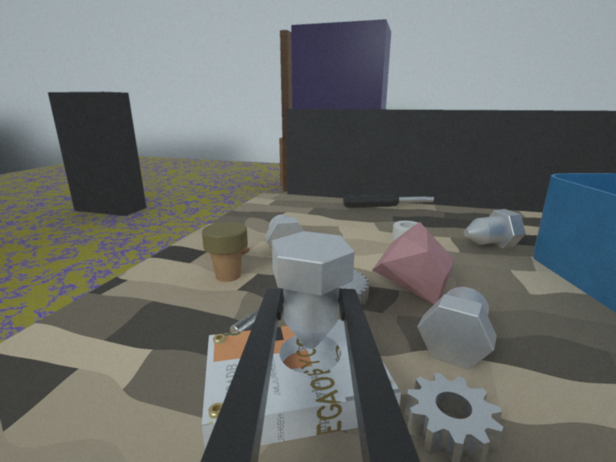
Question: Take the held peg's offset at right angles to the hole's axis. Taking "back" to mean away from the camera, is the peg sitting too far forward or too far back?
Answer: too far forward
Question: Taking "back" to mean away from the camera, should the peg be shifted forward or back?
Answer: back
